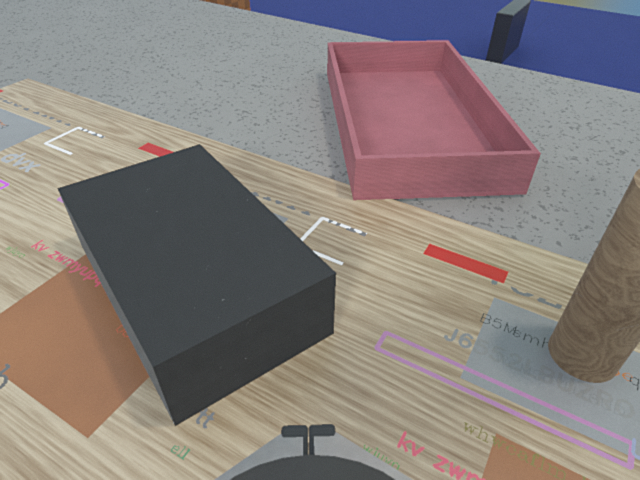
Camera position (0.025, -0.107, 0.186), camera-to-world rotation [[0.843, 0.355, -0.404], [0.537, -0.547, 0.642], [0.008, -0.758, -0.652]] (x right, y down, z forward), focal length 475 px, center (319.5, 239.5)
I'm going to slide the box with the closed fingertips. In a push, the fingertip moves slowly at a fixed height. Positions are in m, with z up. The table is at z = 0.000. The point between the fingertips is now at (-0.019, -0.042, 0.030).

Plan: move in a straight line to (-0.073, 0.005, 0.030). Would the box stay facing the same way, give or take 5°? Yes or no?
No

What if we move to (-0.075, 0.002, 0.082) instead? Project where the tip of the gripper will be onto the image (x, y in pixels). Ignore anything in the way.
(247, 196)

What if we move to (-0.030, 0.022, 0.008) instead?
(364, 336)
